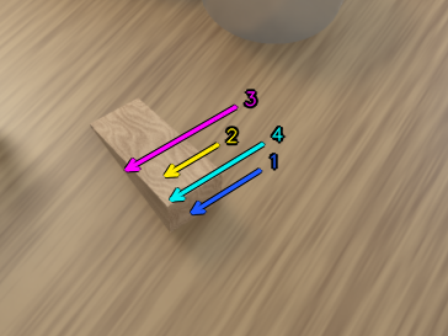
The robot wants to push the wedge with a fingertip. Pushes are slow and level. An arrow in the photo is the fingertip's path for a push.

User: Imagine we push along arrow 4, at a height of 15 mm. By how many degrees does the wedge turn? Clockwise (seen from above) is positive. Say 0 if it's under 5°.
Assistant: 31
